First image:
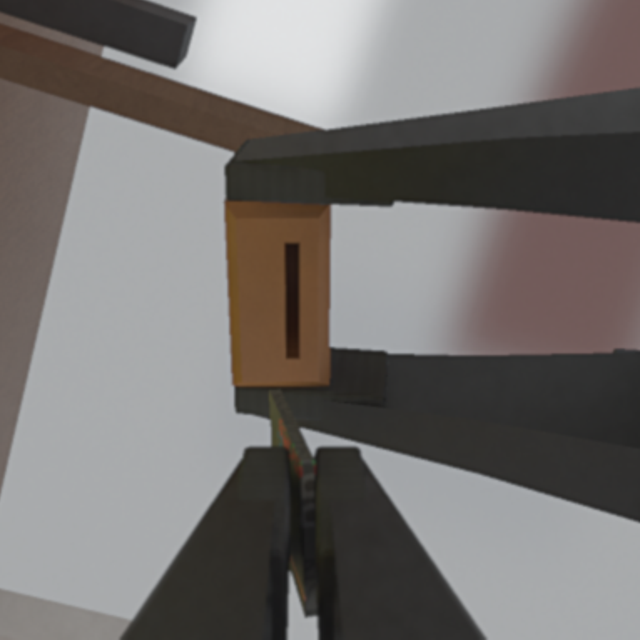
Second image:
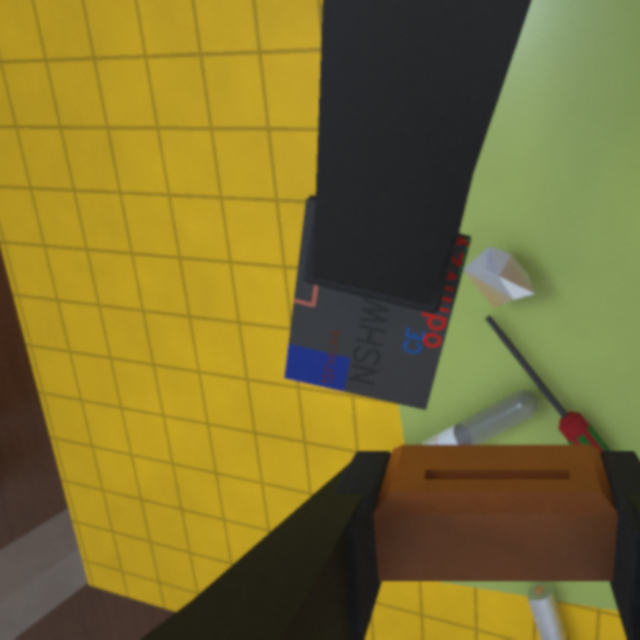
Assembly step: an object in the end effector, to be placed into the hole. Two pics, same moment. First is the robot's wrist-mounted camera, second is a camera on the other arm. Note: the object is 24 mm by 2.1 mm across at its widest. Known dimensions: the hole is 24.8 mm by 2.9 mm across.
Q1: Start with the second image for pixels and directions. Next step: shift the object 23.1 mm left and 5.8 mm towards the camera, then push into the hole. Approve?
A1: No. That move goes the wrong way. Swing the object's rear end 13° left and 12° away from the camera, pivoting on its leading end. Shift the object 23.1 mm right and 5.8 mm towards the camera. Then slide it straight in.
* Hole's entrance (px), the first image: (292, 302)
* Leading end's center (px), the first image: (276, 452)
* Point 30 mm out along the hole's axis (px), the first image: (290, 390)
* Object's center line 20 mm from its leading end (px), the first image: (295, 501)
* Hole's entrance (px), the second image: (497, 474)
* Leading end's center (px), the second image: (357, 391)
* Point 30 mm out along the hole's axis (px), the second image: (497, 308)
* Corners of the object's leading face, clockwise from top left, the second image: (287, 372), (427, 403), (425, 411), (283, 379)
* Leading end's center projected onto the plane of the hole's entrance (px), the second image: (362, 465)
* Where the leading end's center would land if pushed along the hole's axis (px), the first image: (278, 407)

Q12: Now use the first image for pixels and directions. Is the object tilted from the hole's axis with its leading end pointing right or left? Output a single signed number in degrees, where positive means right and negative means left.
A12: -10

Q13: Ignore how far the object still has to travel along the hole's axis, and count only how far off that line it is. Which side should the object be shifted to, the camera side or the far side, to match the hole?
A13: The camera side, 23.7 mm.

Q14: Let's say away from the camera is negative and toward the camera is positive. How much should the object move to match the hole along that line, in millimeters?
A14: +23.7 mm
